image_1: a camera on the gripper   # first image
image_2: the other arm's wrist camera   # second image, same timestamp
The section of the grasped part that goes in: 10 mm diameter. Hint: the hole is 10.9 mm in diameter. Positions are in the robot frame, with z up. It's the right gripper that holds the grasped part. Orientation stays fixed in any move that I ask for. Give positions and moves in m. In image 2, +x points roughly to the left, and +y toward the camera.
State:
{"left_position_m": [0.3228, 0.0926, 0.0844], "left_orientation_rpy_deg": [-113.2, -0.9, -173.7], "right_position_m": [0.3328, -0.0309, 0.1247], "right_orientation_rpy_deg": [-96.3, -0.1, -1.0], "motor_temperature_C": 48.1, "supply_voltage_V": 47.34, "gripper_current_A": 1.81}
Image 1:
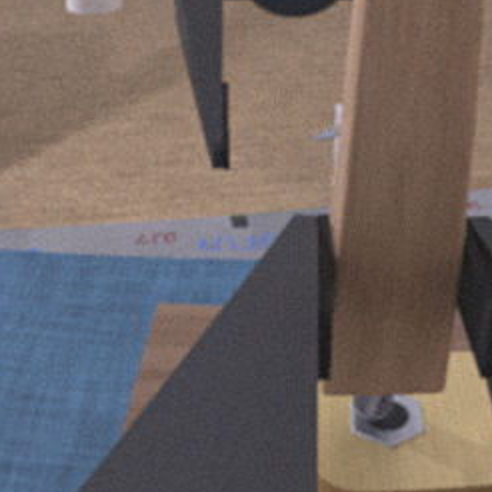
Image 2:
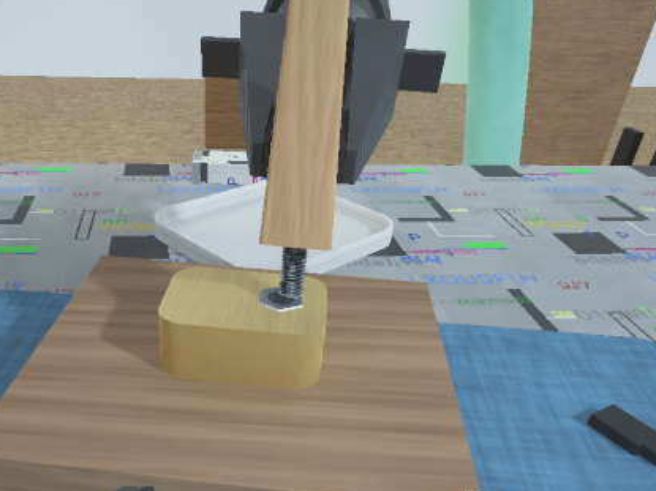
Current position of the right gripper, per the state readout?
[0.3328, -0.0309, 0.1247]
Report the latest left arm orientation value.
[-113.2, -0.9, -173.7]
